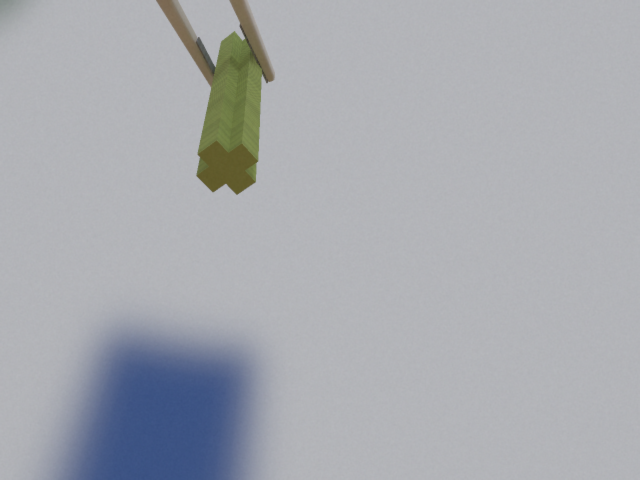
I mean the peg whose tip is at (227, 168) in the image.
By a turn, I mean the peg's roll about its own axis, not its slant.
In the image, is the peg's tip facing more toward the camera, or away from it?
Toward
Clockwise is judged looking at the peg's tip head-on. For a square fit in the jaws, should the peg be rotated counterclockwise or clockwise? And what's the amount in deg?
15° clockwise
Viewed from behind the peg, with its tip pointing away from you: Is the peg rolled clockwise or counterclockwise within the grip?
Clockwise
